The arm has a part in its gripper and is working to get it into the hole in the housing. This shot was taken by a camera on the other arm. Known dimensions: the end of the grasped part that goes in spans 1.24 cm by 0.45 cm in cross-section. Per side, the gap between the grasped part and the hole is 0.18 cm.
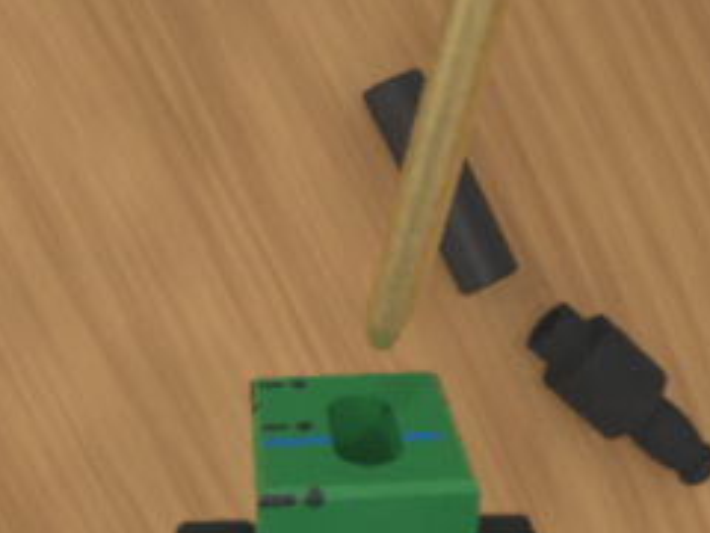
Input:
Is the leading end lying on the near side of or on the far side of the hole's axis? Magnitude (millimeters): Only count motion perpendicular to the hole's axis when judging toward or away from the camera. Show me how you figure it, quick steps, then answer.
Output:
Leading end at [385, 335], hole at [364, 428]
Gap along the axis ≈ 13.3 mm
Pushed straight in, it lands at [382, 438]
Its miss has a component of 9.6 px to the near side
Scale that way ≈ 4.52 px/mm
Offset = 9.6 / 4.52 = 2.1 mm
Final answer: near side, 2.1 mm
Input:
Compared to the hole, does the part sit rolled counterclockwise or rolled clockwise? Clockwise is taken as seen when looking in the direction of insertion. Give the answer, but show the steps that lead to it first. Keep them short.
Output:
Across its leading end, its midline runs from [374, 331] to [397, 339]
Matched to the hole, that would run from [373, 333] to [397, 337]
So it's rolled about 24° clockwise
Final answer: clockwise
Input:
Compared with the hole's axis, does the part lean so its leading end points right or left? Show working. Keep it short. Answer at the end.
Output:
Leading end at [385, 335]
30 mm back along its center line: [458, 74]
If it were straight, that would be at [393, 63]
The difference has a component of 65.6 px right
At about 10.36 px/mm, that's 65.6 / 10.36 = 6.3 mm
Its back end leans asin(6.3 / 30) = 12° that way, so its leading end points left
Final answer: left
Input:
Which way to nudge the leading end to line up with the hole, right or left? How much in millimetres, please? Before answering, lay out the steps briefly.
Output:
Leading end at [385, 335], hole at [364, 428]
Gap along the axis ≈ 13.3 mm
Pushed straight in, it lands at [382, 438]
Its miss has a component of 18.3 px right
Scale that way ≈ 8.61 px/mm
Offset = 18.3 / 8.61 = 2.1 mm
Final answer: left, 2.1 mm
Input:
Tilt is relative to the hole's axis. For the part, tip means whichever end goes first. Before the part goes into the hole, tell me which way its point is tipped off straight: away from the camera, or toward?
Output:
Away
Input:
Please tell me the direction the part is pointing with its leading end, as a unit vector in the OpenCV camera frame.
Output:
[-0.19, 0.75, 0.64]
